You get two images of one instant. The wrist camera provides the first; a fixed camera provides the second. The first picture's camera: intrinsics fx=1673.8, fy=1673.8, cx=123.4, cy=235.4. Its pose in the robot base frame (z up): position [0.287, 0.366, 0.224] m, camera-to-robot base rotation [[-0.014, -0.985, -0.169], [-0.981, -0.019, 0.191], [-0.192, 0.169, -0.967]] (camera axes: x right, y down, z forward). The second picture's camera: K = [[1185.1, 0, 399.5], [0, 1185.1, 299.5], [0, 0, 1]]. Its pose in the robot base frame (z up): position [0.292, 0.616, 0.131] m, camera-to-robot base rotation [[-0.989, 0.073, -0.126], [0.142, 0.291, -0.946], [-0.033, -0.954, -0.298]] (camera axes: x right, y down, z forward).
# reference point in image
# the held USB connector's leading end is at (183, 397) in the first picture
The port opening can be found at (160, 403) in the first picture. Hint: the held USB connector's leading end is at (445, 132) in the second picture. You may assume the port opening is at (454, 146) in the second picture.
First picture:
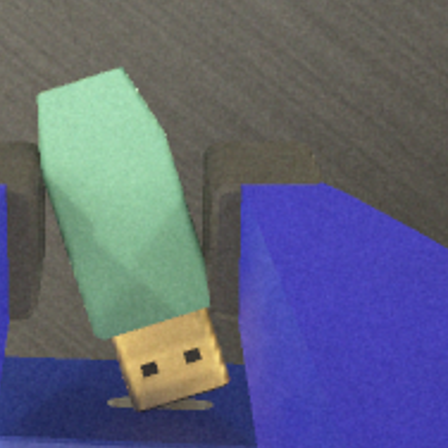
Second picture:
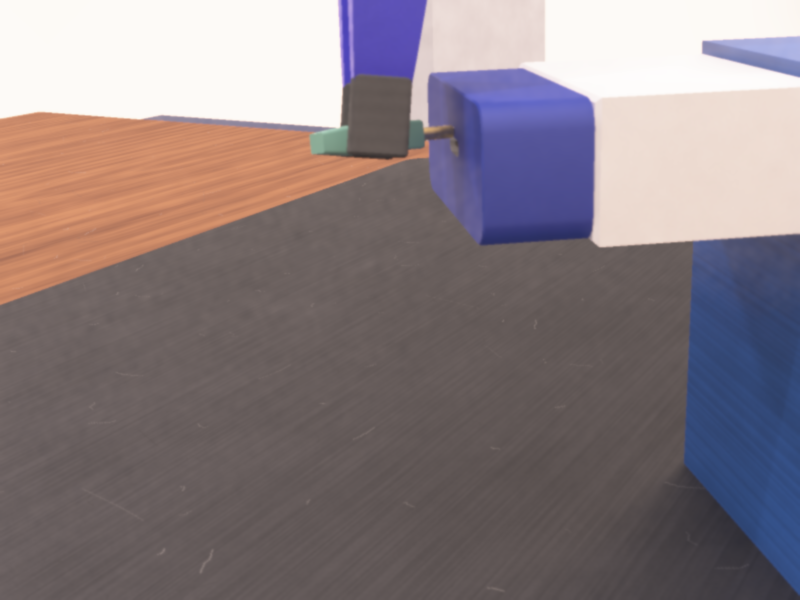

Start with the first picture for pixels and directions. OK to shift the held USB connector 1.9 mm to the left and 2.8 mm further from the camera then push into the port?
No. Tilt the held USB connector's back end 17.1 deg to the right, pivoting on its tip. Turn it 11.0 deg clockwise, as seen from its back end. Then make that move, and slide it straight in.
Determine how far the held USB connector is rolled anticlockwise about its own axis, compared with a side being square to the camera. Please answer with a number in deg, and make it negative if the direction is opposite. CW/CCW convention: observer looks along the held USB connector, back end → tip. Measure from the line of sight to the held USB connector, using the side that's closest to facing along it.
-2.5
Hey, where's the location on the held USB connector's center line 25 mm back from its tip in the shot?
(88, 106)
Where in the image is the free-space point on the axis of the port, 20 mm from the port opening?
(157, 166)
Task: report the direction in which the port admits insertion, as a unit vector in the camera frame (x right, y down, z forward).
[0.01, 0.99, 0.17]
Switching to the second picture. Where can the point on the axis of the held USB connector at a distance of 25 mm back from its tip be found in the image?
(327, 142)
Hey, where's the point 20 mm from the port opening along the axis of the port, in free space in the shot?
(352, 151)
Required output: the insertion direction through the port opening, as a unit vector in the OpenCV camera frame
[0.99, -0.07, 0.13]
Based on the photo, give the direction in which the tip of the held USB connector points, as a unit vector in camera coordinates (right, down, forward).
[0.90, -0.14, 0.41]
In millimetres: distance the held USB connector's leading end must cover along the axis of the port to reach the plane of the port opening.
1.3 mm
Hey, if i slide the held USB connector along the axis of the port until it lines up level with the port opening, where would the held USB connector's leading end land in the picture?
(451, 131)
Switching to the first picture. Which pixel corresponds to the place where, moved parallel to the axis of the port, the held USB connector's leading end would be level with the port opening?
(183, 412)
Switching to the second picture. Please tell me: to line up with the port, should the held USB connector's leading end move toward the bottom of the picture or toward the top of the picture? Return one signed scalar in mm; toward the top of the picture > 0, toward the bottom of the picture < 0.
-2.8
